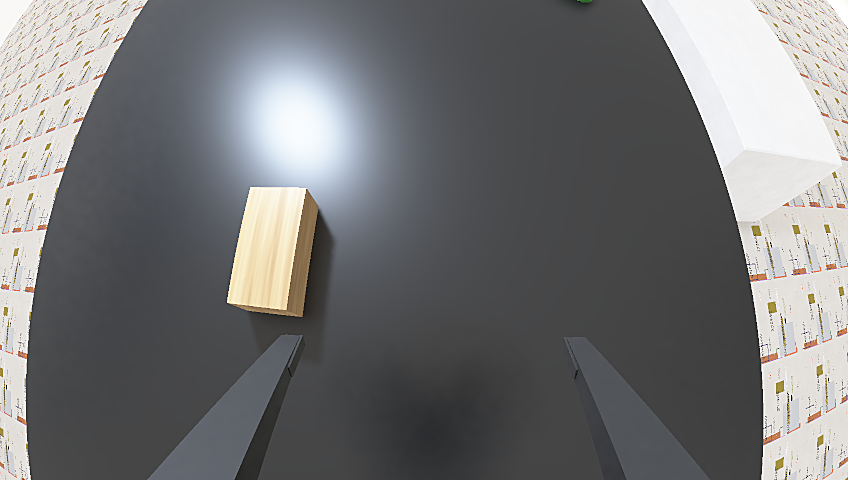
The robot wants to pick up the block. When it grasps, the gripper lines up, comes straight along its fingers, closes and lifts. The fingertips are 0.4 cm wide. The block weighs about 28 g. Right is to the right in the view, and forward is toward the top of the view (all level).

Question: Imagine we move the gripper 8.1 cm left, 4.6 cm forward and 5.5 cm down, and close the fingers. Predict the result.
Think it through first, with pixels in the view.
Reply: Open fingertips: [204, 252] and [346, 254]
Their height above the table: 1.9 cm
Way in: clear.
The fingers overlap it by 0.8 cm from their tips.
Width at the pads: 3.2 cm
Once gripped, the pads press on it head-on.
Weight: about 28 g
Center of mass: [274, 251]
The pads can hold that.
Answer: It's held firmly, and lifts cleanly.

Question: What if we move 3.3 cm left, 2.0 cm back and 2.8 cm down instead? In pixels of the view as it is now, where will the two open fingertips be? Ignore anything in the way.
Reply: [249, 390] and [453, 404]

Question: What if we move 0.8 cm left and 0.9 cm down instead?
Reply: [291, 340] and [530, 345]

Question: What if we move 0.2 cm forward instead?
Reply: [304, 332] and [561, 334]

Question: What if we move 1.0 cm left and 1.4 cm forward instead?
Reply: [277, 294] and [527, 298]

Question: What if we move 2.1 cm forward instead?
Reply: [309, 274] and [557, 275]

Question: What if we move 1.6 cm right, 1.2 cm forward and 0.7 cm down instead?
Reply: [360, 306] and [597, 304]

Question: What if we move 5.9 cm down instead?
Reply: [345, 350] and [520, 351]
